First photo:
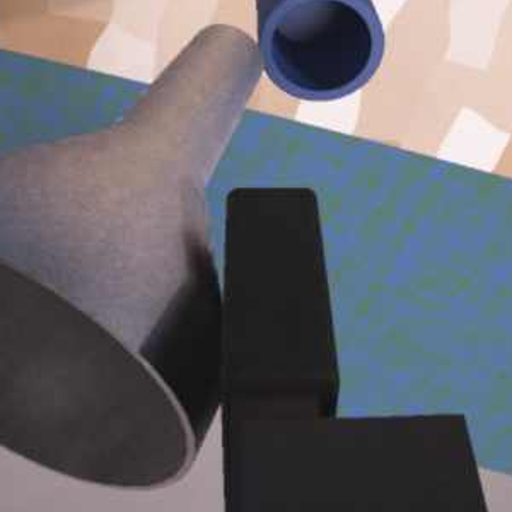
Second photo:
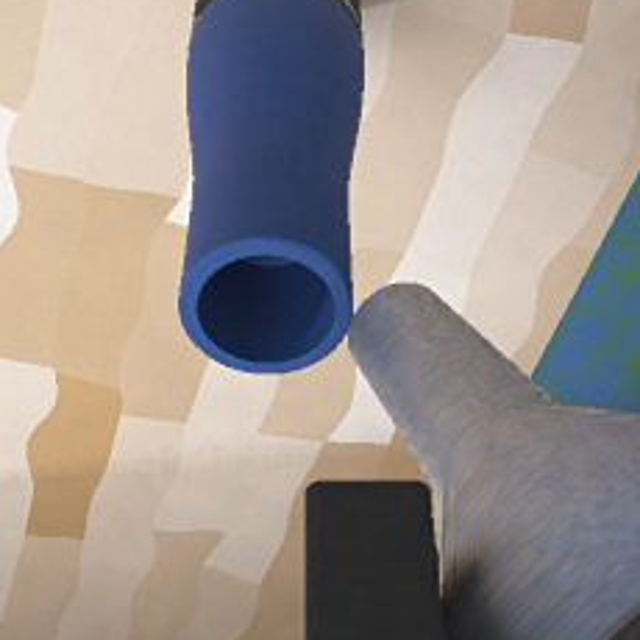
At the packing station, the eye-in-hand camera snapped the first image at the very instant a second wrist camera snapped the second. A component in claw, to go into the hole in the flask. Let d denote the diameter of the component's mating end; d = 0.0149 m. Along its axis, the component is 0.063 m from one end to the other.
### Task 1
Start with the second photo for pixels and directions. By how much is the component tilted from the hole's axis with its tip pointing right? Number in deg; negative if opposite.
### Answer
-20

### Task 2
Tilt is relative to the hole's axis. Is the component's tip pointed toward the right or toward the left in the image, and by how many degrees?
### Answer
Toward the left, 20°

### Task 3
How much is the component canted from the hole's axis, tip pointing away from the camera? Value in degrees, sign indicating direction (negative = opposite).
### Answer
8

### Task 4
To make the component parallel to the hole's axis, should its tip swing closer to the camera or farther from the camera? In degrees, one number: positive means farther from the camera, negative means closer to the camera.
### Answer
-8

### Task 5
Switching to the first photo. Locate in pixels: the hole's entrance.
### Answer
[321, 46]

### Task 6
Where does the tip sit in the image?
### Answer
[227, 57]

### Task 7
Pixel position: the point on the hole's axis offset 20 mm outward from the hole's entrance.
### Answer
[334, 104]

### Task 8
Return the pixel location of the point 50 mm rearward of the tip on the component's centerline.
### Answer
[68, 291]

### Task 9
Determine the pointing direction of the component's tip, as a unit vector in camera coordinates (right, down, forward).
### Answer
[0.34, -0.63, 0.70]

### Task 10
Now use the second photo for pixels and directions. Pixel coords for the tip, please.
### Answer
[396, 328]

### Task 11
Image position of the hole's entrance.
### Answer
[266, 311]

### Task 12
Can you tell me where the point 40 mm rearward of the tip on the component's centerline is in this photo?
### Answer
[579, 547]

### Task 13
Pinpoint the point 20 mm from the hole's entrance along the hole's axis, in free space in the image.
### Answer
[261, 431]

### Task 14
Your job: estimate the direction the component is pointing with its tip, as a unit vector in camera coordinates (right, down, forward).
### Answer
[-0.34, -0.46, 0.82]

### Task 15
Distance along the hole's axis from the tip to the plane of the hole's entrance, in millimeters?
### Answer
3.7 mm

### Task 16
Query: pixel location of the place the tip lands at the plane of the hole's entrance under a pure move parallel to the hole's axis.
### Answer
[394, 308]

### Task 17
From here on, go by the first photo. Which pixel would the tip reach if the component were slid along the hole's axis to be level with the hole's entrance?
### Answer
[228, 48]
